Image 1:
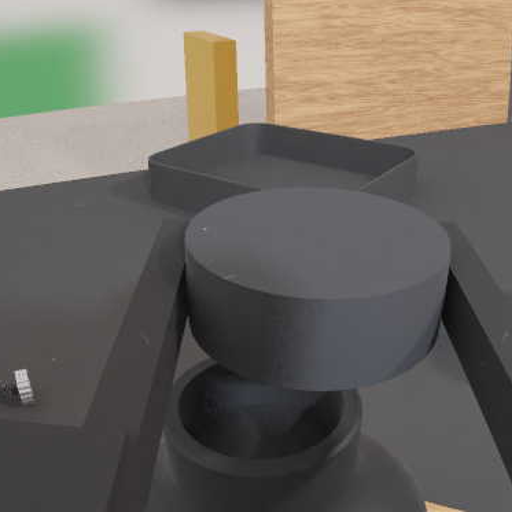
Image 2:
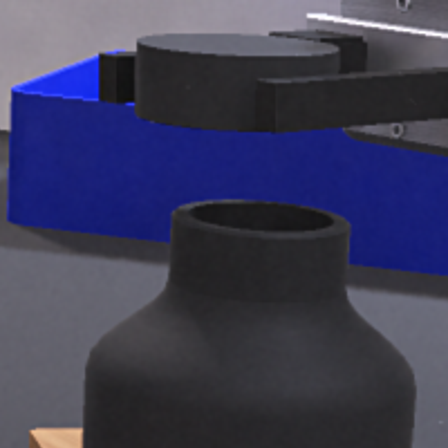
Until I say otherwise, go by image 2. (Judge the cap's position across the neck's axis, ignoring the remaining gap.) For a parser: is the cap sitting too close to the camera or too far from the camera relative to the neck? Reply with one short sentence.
It is too far from the camera.
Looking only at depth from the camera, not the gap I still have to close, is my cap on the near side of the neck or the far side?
It's on the far side.
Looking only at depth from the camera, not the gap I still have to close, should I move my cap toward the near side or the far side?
Toward the near side.
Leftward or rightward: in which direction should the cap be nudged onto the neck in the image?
Rightward
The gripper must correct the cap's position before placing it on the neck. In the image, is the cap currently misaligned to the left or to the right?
To the left
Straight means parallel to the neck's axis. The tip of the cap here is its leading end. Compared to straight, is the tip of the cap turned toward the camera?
Yes
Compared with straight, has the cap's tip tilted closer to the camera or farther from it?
Closer to the camera.
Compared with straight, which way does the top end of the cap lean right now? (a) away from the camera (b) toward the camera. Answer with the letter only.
a
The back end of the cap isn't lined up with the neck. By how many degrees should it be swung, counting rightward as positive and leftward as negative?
+1.5°
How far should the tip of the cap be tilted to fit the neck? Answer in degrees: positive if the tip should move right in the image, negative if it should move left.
-1.5°
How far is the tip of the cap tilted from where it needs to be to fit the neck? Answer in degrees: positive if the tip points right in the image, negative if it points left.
+1.5°
